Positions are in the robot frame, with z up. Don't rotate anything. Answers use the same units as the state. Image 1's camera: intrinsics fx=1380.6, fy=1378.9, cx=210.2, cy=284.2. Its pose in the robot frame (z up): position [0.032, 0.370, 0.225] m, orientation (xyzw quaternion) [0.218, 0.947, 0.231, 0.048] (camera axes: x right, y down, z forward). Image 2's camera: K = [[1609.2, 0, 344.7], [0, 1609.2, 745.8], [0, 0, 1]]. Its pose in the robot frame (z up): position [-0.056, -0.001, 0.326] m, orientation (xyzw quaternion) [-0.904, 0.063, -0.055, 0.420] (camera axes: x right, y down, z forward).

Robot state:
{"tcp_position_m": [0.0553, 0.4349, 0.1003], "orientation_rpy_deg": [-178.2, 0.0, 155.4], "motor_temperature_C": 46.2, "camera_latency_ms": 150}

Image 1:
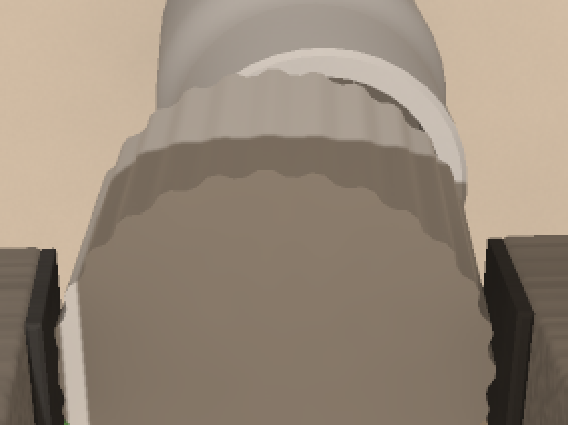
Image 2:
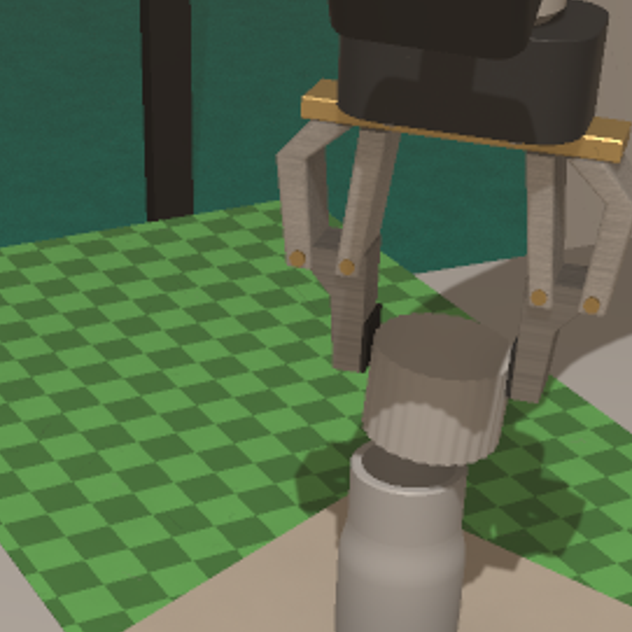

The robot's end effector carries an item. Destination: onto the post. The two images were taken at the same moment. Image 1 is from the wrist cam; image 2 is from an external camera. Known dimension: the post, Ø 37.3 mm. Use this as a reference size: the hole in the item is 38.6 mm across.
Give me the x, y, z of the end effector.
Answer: [0.0553, 0.4349, 0.1003]
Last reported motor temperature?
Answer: 46.2 C
